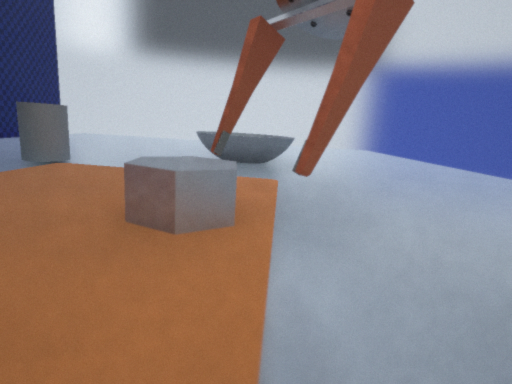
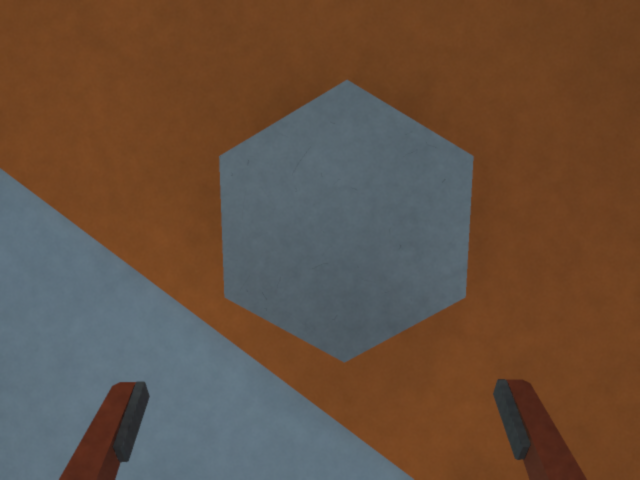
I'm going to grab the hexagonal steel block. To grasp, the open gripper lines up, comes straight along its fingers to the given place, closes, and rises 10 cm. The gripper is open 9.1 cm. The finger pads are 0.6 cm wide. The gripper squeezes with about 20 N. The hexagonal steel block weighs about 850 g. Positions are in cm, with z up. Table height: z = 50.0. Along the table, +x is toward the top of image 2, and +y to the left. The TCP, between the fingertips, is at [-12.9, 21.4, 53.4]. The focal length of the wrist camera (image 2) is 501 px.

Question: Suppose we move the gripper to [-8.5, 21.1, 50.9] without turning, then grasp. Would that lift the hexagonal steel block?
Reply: Yes
